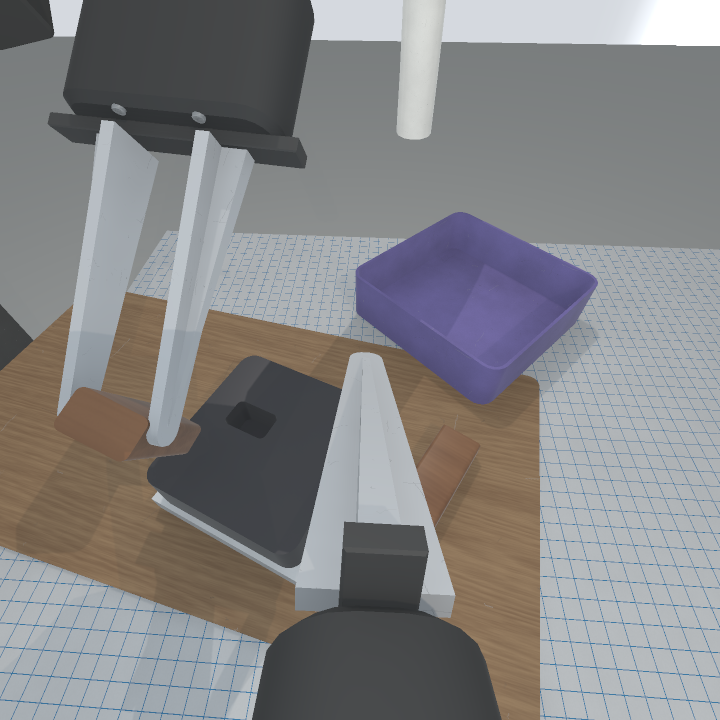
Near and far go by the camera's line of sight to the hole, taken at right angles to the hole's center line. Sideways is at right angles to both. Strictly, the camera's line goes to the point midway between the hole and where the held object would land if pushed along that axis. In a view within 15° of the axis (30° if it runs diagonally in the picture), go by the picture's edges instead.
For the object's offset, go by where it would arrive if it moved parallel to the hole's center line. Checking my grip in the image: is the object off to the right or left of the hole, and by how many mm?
Left, 42.8 mm

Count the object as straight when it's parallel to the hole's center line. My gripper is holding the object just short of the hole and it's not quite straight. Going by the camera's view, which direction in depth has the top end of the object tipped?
Toward the camera

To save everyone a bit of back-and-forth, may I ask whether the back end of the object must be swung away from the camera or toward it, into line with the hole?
Away

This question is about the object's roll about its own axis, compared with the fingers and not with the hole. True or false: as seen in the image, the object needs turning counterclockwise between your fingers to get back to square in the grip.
True

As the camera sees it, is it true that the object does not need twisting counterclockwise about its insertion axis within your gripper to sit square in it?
No

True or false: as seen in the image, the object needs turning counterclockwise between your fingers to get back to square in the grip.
True
